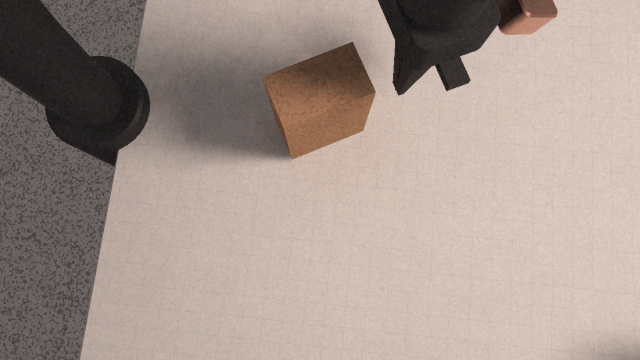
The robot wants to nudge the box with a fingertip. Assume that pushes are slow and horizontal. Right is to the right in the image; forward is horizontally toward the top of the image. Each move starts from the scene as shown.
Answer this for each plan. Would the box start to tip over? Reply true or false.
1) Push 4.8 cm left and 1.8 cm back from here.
false
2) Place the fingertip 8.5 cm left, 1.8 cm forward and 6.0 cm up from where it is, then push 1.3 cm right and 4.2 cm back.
true
